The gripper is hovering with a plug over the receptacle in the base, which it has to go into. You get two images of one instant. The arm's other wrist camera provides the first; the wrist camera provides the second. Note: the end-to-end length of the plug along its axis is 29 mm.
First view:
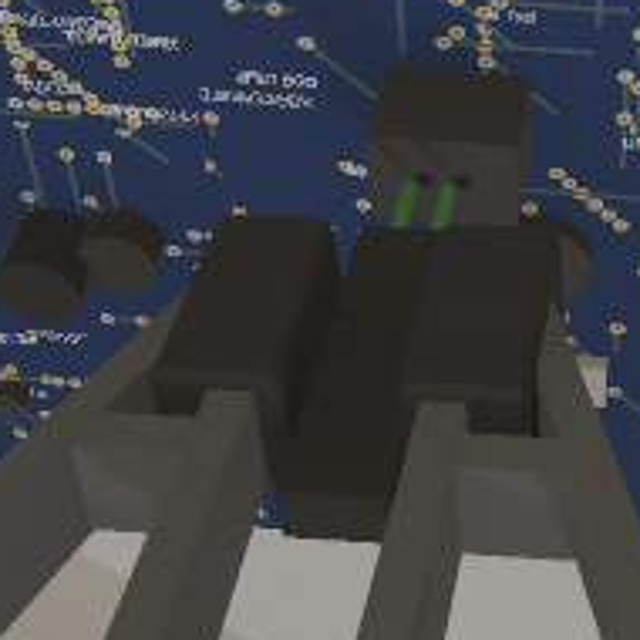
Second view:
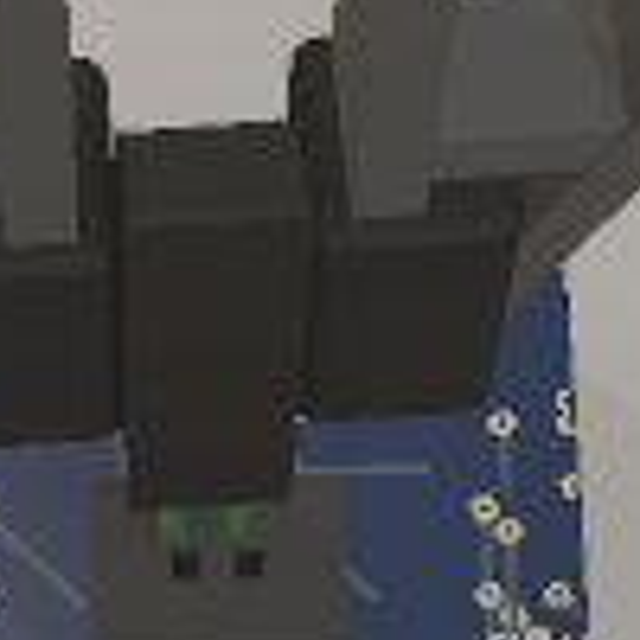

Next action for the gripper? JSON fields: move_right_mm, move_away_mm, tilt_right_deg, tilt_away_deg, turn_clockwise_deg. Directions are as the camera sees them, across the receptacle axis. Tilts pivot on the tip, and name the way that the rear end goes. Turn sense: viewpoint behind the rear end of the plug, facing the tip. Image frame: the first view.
{"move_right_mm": 0.7, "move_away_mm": 0.8, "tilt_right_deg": 2, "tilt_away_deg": 6, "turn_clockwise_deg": 3}
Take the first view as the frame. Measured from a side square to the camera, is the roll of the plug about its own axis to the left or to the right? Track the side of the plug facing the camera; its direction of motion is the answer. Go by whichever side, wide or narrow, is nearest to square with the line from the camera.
Left
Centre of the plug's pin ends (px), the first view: (430, 188)
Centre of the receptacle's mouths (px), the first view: (442, 182)
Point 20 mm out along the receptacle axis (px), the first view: (389, 422)
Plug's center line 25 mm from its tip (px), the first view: (350, 469)
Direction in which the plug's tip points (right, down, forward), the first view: [0.11, -0.60, 0.79]
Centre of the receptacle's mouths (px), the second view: (217, 563)
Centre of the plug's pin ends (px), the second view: (204, 530)
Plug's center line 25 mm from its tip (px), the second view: (212, 225)
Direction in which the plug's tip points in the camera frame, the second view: [0.09, 0.39, 0.92]
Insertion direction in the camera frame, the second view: [0.08, 0.28, 0.96]
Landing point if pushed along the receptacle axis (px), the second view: (203, 542)
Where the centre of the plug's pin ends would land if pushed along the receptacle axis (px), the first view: (433, 171)
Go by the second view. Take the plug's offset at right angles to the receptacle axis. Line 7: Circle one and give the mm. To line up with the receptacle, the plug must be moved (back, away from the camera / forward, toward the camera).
Forward, toward the camera, 0.8 mm
